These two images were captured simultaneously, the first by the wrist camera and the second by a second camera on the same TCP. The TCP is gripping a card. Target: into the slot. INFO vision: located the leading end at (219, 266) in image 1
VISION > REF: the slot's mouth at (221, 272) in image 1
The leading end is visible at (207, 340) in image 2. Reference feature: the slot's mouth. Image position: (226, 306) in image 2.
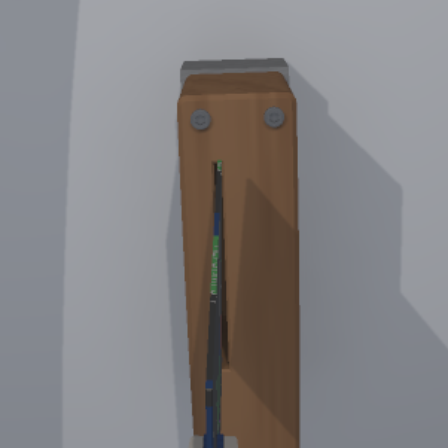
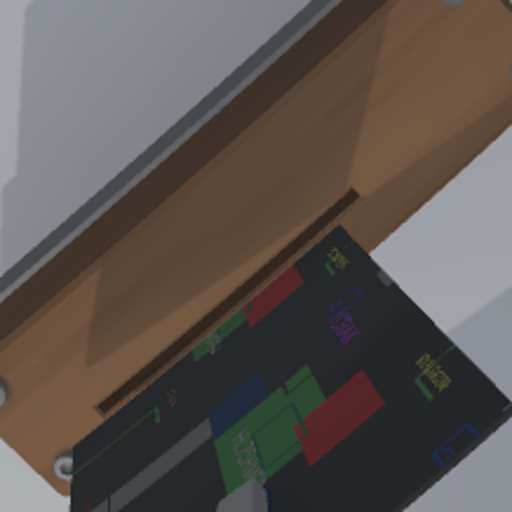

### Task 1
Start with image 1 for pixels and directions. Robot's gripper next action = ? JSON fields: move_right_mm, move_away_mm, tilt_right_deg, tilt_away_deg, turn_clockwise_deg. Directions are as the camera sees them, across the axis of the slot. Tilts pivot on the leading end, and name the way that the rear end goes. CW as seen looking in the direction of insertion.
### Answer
{"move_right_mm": 0.5, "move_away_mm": 4.2, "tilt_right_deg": 0, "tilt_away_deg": -6, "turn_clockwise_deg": -2}
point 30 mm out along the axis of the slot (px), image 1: (221, 323)
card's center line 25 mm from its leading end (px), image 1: (218, 321)
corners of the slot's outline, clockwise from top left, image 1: (213, 166), (221, 166), (229, 368), (221, 368)
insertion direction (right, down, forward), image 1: [0.00, -0.06, 1.00]
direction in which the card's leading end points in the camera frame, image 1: [0.01, -0.17, 0.99]
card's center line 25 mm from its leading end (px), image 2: (221, 391)
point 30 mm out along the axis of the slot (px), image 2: (227, 376)
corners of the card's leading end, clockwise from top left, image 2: (79, 440), (332, 229), (335, 233), (83, 444)
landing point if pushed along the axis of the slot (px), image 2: (207, 324)
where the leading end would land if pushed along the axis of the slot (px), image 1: (220, 256)
